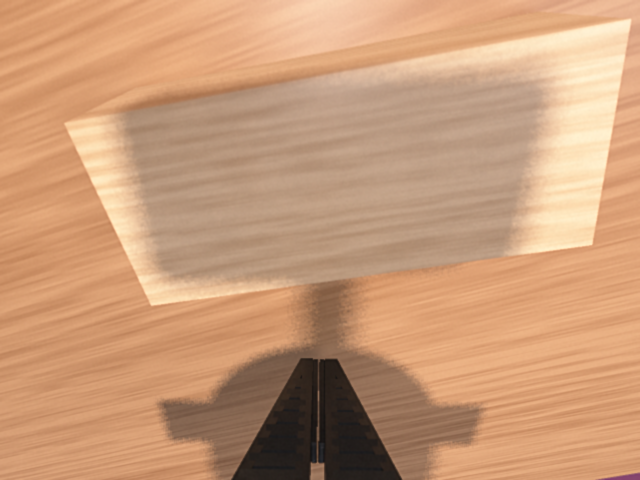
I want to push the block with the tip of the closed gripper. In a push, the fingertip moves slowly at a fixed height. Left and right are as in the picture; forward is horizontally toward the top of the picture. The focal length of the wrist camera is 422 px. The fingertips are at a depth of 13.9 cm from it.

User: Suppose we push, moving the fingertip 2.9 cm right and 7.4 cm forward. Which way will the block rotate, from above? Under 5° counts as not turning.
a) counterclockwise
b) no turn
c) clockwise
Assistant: a
